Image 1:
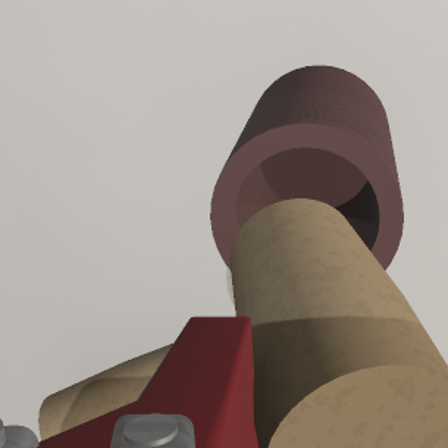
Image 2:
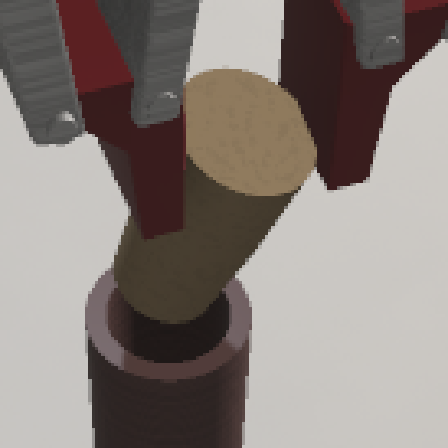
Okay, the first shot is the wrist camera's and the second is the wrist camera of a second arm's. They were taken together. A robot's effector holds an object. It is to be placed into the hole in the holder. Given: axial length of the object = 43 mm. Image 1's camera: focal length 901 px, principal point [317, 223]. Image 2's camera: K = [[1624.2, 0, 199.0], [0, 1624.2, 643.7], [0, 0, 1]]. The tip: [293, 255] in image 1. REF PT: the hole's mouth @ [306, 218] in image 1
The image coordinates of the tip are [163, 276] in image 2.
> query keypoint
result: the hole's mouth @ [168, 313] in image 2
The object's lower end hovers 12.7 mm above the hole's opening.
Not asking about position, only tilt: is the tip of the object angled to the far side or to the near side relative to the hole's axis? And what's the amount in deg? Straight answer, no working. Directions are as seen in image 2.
far side, 7°
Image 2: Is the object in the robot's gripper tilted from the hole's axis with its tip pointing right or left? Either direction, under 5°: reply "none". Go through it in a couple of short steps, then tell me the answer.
Tip at [163, 276]
30 mm back along its center line: [219, 178]
If it were straight, that would be at [163, 156]
The difference has a component of 56.2 px right
At about 5.95 px/mm, that's 56.2 / 5.95 = 9.4 mm
Its back end leans asin(9.4 / 30) = 18° that way, so its tip points left
Final answer: left
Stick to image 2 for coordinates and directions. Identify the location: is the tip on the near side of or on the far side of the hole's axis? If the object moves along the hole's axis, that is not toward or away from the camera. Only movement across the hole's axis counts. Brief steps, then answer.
Image 2: tip at [163, 276], hole at [168, 313]
Image 1: tip at [293, 255], hole at [306, 218]
Let g be the gap along the axis, d the offset away from image 2's camera, and s the offset to the right in image 2
s ≈ -0.9 mm
In image 2 it looks 6.6 mm out along the axis: 0.64 g + 0.77 d = 6.6
In image 1 it looks 5.8 mm out along the axis: 0.32 g - 0.94 d + 0.15 s = 5.8
Solving: g = 12.7 mm, d = -2.0 mm
Final answer: near side
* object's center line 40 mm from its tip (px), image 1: [366, 436]
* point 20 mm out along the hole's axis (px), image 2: [168, 241]
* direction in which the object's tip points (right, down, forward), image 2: [-0.33, 0.35, 0.87]
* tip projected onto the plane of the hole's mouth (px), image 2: [163, 321]
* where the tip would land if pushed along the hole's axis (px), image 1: [298, 228]
